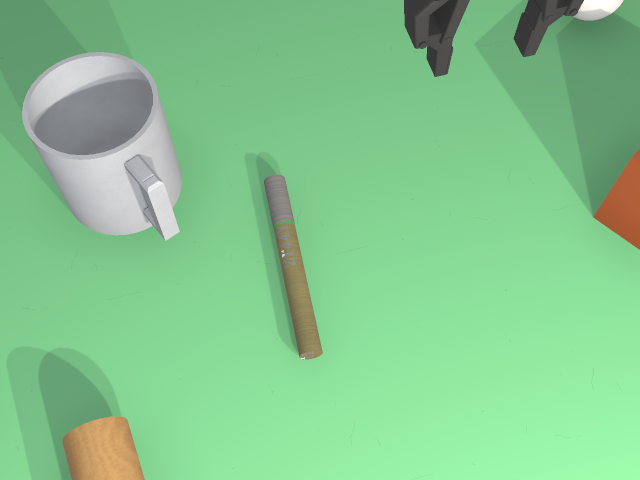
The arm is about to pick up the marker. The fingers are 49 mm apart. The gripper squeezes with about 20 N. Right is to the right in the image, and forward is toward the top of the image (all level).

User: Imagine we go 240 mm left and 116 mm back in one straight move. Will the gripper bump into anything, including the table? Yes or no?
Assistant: No
